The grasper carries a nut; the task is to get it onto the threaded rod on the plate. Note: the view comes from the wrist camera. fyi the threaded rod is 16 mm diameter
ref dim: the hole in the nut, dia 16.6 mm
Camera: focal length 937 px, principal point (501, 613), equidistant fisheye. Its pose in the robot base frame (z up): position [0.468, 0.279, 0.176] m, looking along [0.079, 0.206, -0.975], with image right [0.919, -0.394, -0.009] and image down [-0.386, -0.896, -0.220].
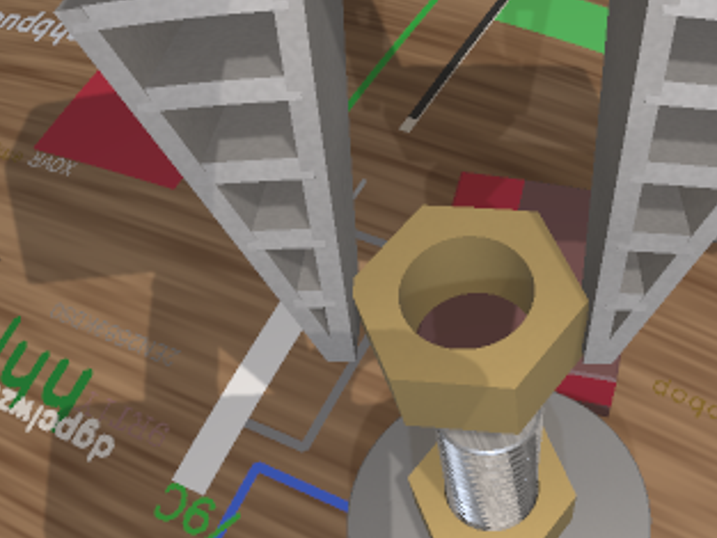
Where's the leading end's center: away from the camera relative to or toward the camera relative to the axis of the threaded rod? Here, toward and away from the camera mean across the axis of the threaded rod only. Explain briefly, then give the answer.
Leading end at (474, 344), threaded rod at (487, 403)
Gap along the axis ≈ 8.6 mm
Pushed straight on, it lands at (476, 373)
Its miss has a component of 30.8 px away from the camera
Scale that way ≈ 6.28 px/mm
Offset = 30.8 / 6.28 = 4.9 mm
Answer: Away

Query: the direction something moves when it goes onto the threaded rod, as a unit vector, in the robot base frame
[0.00, 0.00, -1.00]

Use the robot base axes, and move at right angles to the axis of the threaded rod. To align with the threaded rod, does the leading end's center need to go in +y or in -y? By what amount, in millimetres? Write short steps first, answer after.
Move right ≈ 1.2 mm, along [0.94, -0.33, 0.00]
Move away from the camera ≈ -4.9 mm, along [0.33, 0.94, 0.00]
y: 1.2 × -0.33 + -4.9 × 0.94 = -5.0 mm
Answer: -y, 5.0 mm

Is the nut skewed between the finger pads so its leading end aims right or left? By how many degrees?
Right, 5°

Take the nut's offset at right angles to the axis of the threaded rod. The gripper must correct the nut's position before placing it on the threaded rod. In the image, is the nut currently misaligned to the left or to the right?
To the left

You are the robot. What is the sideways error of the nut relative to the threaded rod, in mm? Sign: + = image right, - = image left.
-1.2 mm

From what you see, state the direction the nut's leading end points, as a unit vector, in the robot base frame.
[0.04, -0.01, -1.00]

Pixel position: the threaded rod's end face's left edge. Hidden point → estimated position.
(435, 407)

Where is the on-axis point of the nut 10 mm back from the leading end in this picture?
(468, 305)

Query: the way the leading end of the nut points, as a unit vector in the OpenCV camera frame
[0.05, 0.22, 0.97]

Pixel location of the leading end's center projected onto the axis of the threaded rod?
(485, 375)

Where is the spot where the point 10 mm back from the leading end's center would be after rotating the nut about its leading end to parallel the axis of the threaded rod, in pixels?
(471, 305)

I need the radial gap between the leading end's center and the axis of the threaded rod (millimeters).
5.0 mm
